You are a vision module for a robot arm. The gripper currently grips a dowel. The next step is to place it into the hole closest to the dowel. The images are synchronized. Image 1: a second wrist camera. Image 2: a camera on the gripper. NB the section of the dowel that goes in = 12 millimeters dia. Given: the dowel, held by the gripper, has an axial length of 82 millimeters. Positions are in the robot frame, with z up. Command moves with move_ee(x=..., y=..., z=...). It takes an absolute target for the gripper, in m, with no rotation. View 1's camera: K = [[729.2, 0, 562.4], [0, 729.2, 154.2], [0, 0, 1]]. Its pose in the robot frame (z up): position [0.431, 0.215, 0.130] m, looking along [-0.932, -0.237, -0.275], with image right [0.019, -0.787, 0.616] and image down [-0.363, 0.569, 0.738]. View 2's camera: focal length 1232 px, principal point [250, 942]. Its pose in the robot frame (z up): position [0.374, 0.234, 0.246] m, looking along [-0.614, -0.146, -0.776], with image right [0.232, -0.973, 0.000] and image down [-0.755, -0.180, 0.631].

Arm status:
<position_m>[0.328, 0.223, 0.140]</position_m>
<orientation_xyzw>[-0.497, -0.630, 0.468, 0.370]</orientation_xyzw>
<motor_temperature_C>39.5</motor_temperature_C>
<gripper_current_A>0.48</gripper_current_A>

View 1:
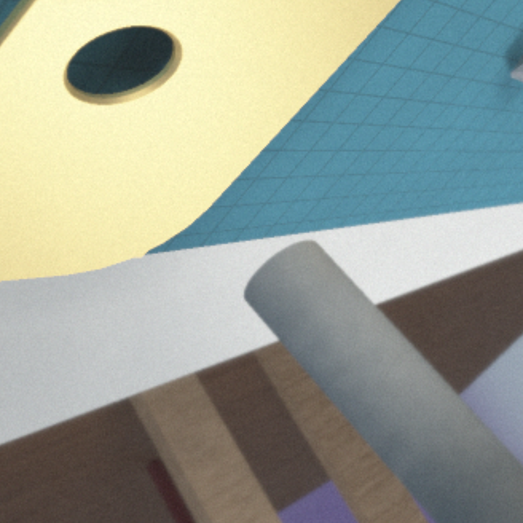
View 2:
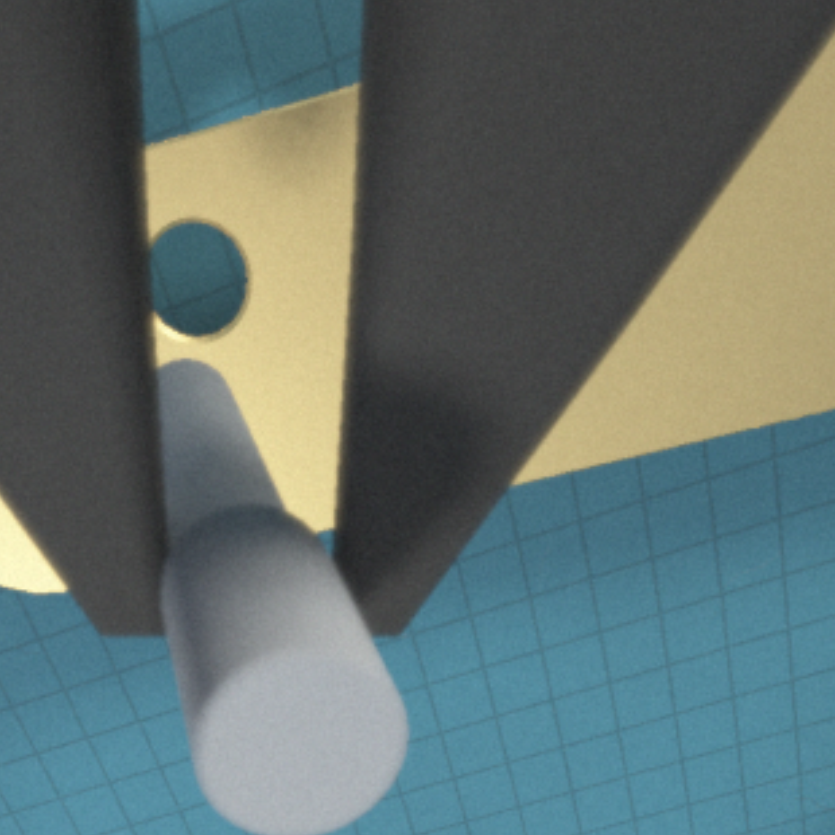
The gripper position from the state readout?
[0.328, 0.223, 0.140]
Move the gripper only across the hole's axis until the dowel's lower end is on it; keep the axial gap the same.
move_ee(x=0.335, y=0.225, z=0.140)
